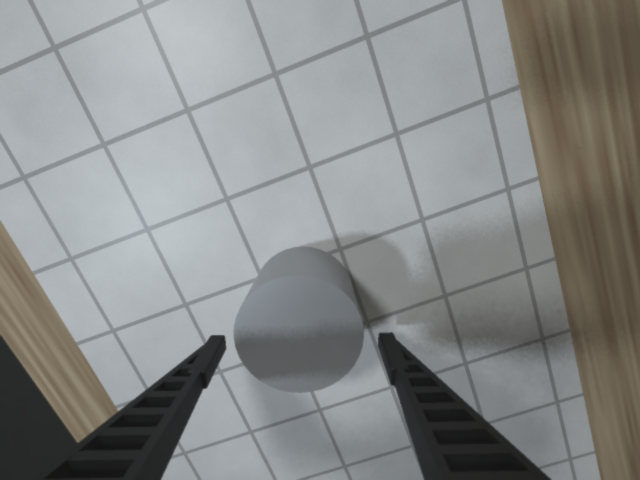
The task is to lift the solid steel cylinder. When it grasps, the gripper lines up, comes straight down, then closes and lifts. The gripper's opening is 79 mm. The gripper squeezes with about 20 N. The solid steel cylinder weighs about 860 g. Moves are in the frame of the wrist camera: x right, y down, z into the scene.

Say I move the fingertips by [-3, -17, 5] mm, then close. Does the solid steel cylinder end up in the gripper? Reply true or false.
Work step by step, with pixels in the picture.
Open fingertips: [224, 307] and [371, 304]
Their height above the table: 10 mm
Way in: clear.
The fingers overlap it by 36 mm from their tips.
Width at the pads: 55 mm
Once gripped, the pads press on it head-on.
Weight: about 860 g
Center of mass: [301, 312], 3 mm horizontally from the middle of where it's gripped
The pads can hold that.
Answer: true

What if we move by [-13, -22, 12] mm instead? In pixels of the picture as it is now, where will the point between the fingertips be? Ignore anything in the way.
[279, 294]

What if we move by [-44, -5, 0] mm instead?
[217, 330]

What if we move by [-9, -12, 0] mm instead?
[283, 317]

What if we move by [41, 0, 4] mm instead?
[379, 338]
